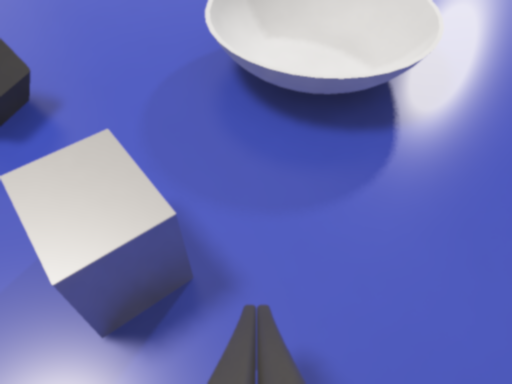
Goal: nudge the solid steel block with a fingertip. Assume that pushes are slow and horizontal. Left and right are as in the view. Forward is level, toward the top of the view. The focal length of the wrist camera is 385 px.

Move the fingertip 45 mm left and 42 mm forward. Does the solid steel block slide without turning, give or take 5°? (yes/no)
no

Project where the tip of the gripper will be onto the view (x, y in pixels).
(147, 221)
